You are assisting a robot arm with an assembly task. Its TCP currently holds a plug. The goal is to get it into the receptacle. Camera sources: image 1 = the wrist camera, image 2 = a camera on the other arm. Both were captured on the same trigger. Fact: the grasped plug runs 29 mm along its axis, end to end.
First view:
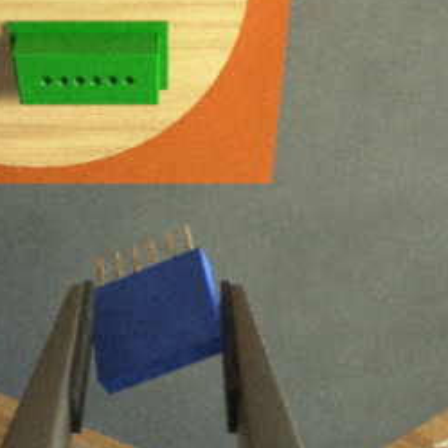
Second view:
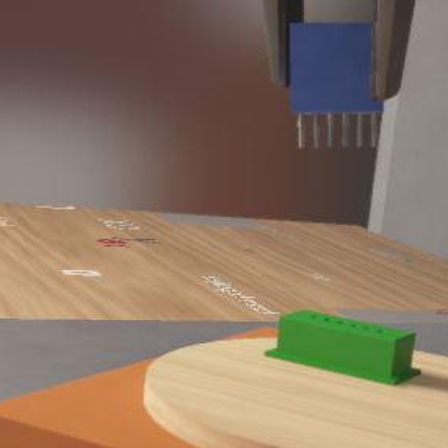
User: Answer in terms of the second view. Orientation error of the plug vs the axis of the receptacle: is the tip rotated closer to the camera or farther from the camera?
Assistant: closer
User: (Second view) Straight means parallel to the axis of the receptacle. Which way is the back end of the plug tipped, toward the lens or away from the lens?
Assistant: Away from the lens
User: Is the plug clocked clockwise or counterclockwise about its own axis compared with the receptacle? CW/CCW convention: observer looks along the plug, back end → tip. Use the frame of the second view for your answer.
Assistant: counterclockwise
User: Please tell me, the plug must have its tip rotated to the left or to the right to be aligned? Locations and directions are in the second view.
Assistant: To the left.
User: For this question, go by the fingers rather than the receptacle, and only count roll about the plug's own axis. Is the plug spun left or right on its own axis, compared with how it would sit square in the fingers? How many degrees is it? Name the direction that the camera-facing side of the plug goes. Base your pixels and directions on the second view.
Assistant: 22° right
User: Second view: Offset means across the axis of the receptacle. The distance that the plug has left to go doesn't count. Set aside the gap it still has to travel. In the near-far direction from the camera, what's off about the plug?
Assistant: It's too far from the camera.
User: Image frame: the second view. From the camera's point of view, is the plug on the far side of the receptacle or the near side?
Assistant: The far side
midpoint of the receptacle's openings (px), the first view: [87, 80]
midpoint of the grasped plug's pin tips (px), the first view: [141, 244]
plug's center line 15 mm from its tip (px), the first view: [152, 304]
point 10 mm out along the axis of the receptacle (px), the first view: [84, 108]
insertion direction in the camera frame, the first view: [0.00, -0.71, 0.70]
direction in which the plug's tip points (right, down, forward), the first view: [-0.15, -0.71, 0.68]
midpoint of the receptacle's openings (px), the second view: [348, 324]
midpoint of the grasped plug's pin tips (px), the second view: [338, 146]
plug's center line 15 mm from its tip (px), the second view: [337, 83]
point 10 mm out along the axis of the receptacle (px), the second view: [353, 283]
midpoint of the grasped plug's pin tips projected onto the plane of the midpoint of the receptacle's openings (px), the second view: [319, 309]
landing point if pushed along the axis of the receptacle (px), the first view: [146, 116]
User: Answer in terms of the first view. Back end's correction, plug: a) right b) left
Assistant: b
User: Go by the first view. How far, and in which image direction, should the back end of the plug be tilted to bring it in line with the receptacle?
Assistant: 9° to the left
